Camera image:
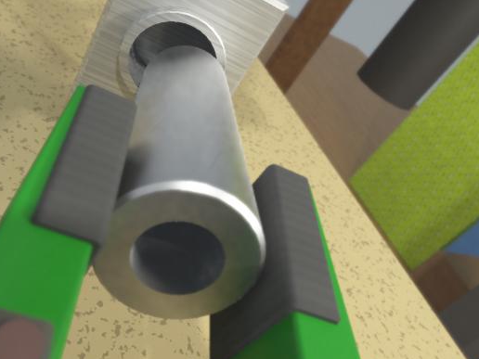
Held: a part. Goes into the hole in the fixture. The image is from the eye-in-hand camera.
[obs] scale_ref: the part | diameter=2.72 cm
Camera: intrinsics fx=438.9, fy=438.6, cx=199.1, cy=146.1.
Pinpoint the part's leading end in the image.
[184, 88]
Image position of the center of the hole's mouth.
[172, 64]
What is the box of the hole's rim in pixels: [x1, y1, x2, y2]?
[128, 21, 216, 103]
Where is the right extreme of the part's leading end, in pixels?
[227, 89]
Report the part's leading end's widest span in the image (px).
86 px
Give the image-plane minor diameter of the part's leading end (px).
81 px
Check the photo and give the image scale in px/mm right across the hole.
3.2
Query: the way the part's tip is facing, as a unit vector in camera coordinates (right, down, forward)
[-0.02, -0.45, 0.89]
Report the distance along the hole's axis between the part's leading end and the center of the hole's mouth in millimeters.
2.3 mm
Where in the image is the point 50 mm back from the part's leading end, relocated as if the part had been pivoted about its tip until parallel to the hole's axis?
[185, 193]
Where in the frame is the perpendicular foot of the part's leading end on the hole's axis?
[172, 67]
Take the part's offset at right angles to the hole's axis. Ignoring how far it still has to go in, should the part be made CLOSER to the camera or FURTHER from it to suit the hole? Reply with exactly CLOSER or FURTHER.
CLOSER
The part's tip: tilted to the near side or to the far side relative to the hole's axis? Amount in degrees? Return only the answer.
far side, 9 degrees
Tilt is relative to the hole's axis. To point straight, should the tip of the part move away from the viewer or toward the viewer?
toward
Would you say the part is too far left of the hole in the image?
No
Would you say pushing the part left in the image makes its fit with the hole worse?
No
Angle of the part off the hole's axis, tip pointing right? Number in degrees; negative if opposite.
+1
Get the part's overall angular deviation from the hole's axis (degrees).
9 degrees
